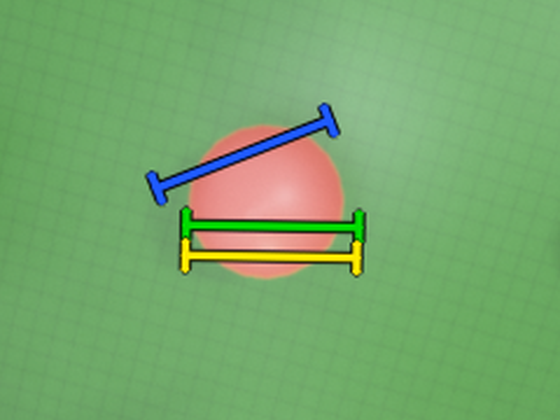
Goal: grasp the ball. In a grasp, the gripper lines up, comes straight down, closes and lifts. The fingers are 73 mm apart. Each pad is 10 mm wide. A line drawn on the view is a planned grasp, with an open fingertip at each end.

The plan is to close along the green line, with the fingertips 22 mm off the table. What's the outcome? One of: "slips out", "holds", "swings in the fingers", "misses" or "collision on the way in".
holds
